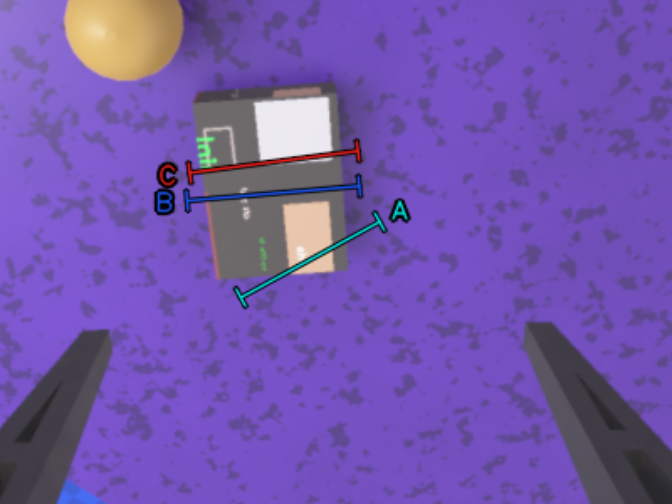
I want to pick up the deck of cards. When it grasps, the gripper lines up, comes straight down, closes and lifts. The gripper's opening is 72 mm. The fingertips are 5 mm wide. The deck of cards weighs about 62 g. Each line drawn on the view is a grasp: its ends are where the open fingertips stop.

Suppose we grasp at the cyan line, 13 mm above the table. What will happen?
It slips out as the fingers close.
